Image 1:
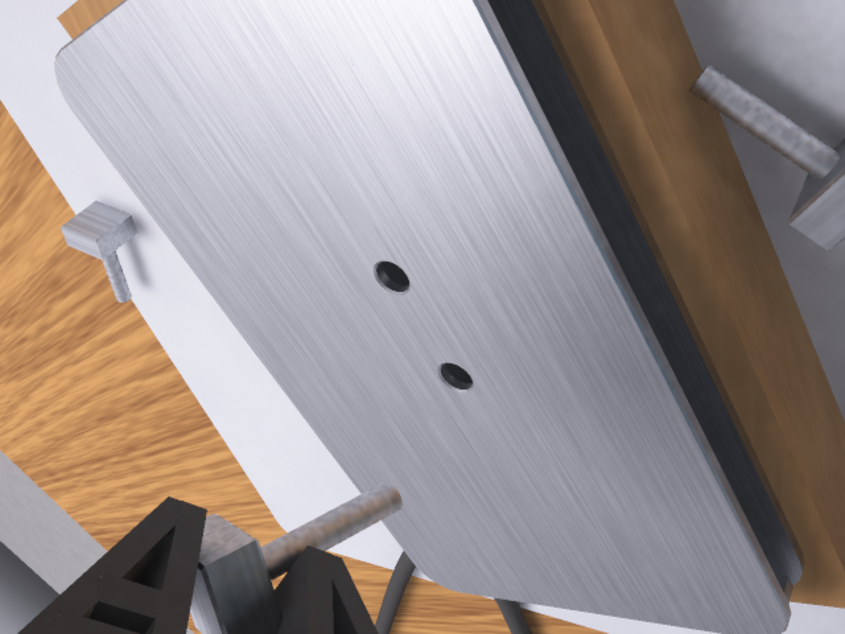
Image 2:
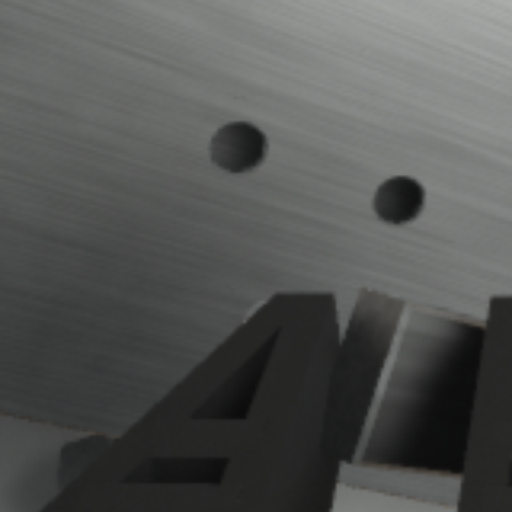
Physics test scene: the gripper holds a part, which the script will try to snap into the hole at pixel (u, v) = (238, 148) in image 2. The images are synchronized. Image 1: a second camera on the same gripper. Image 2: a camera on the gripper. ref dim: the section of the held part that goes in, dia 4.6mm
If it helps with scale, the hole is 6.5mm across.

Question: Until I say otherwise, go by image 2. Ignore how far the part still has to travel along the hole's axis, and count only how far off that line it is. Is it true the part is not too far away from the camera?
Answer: No

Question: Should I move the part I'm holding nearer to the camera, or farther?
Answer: I should move it nearer.

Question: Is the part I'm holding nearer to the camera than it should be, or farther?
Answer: It's farther than it should be.

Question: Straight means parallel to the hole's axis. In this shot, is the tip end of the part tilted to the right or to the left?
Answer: It's tilted to the left.
